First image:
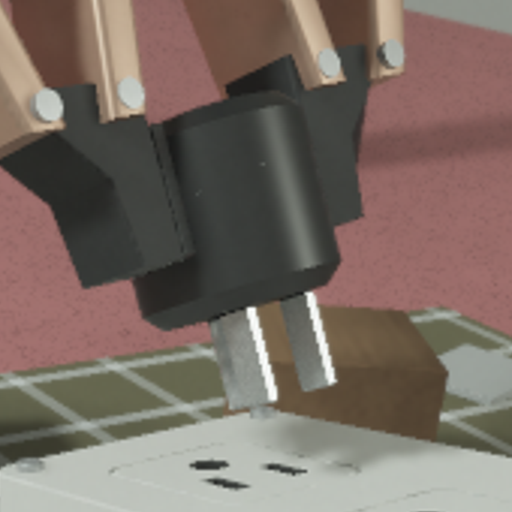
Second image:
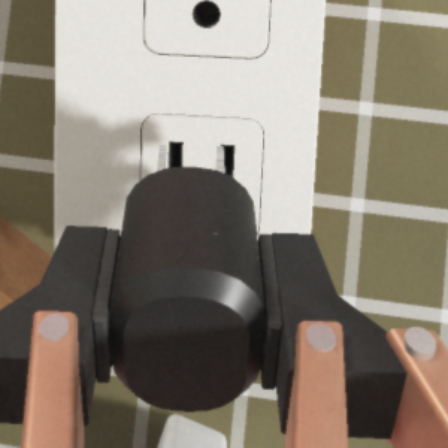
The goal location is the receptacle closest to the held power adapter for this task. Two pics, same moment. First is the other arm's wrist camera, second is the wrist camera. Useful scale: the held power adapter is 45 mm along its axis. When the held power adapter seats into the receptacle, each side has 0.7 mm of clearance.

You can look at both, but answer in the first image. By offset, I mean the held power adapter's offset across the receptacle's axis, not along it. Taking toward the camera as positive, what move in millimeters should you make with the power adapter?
-3 mm

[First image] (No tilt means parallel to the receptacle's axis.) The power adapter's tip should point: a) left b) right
a

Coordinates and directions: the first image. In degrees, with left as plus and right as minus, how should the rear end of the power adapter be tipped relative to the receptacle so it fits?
-14°

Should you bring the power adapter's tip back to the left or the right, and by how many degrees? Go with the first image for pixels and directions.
The left, 14°

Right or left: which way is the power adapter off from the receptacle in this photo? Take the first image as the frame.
It's off to the right.

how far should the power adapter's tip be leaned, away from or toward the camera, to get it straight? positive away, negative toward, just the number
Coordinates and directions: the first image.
+10°

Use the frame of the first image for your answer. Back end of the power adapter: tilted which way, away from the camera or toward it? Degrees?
Away from the camera, 10°

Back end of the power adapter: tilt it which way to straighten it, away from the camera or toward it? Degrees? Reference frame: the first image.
Toward the camera, 10°
